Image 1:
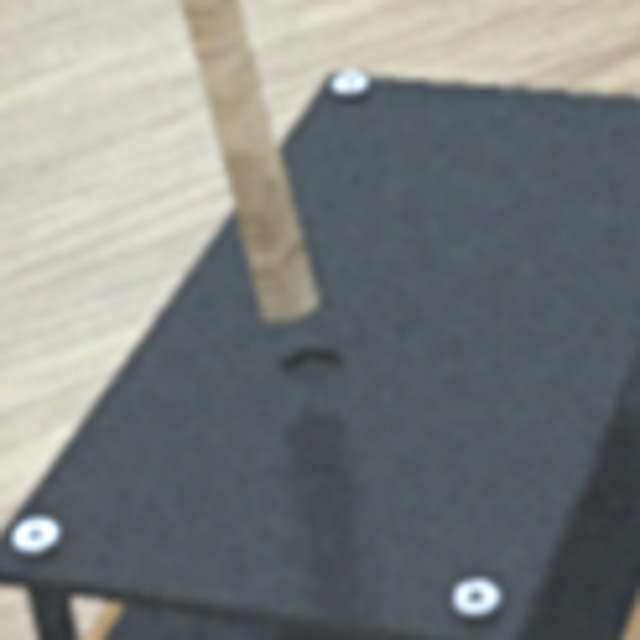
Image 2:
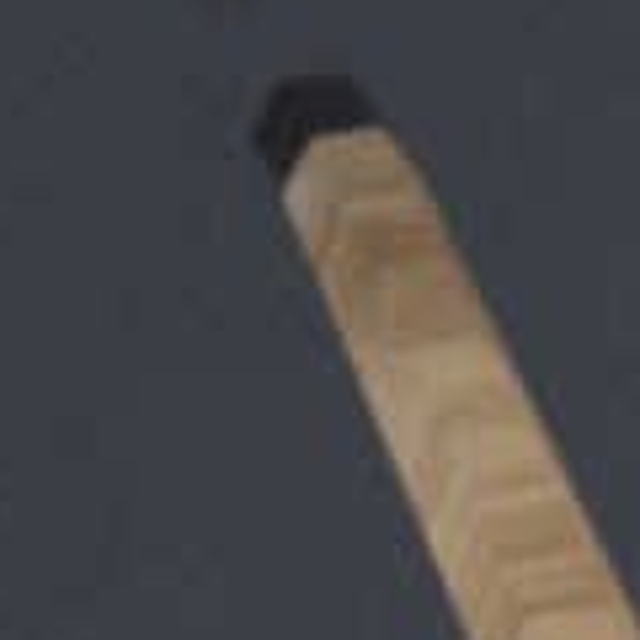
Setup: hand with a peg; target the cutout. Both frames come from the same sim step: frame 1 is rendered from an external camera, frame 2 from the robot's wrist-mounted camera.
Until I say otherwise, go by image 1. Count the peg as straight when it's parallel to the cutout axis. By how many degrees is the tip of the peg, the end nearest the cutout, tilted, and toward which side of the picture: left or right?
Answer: 6° to the right
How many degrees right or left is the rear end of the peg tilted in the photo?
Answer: 6° left.
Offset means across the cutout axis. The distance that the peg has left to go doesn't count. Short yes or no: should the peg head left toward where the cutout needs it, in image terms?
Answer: No
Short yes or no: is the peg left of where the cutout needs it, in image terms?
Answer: Yes
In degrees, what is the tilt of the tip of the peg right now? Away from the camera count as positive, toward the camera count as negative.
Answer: -9°
